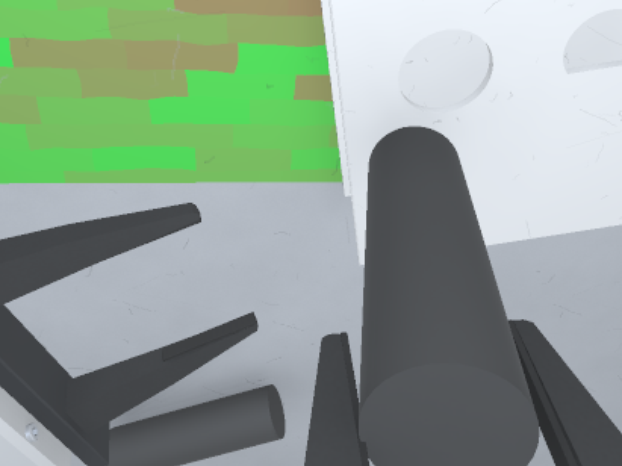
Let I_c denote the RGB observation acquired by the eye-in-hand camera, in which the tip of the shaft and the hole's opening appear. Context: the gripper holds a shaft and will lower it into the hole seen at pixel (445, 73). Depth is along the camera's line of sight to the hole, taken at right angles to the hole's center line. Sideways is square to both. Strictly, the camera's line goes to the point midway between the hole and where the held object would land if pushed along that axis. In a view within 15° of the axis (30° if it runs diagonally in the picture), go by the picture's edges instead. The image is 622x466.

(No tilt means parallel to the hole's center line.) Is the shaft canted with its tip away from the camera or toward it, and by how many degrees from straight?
Tip away from the camera, 17°

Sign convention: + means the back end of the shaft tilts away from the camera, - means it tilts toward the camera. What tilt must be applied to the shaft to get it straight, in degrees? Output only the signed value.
+17

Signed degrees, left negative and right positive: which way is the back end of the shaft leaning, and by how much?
-4°

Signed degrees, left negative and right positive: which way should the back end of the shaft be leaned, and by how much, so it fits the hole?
+4°

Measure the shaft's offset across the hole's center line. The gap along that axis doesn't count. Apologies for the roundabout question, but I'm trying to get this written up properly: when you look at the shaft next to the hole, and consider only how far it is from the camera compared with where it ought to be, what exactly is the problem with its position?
It's too far from the camera

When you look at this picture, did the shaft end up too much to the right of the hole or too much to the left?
left

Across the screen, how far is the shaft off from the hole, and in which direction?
17.5 mm to the left
